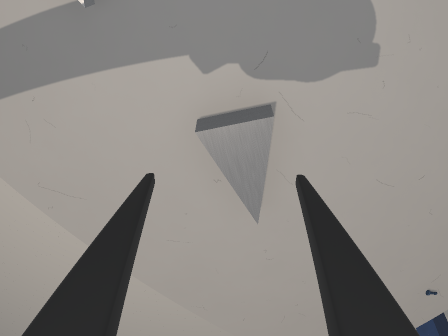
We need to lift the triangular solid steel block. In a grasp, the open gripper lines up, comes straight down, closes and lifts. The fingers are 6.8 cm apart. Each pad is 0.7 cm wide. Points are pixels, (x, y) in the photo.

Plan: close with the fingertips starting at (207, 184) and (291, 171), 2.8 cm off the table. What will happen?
The fingers miss it, and close on air.
